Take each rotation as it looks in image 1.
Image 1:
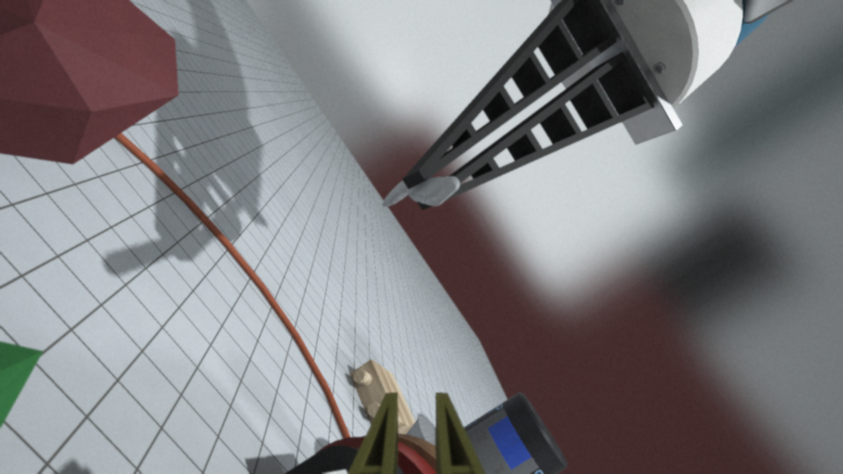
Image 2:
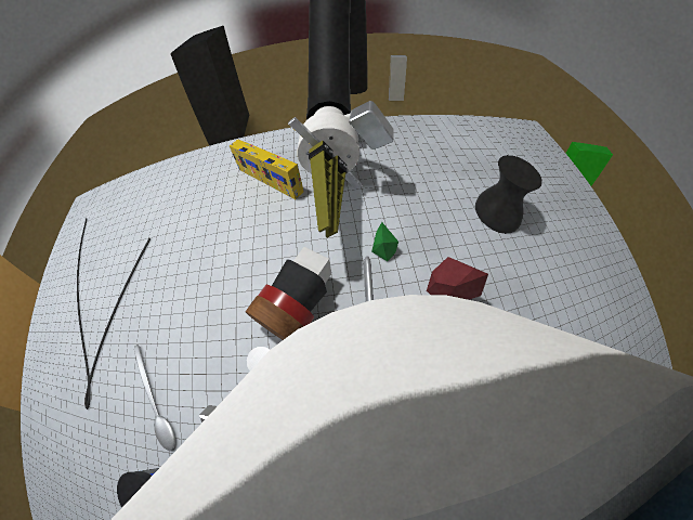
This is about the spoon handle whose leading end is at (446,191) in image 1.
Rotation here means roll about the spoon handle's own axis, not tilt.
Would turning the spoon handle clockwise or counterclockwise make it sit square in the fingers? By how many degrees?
7° clockwise

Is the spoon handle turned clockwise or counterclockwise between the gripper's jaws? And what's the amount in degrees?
7° counterclockwise

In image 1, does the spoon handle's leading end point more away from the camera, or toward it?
toward
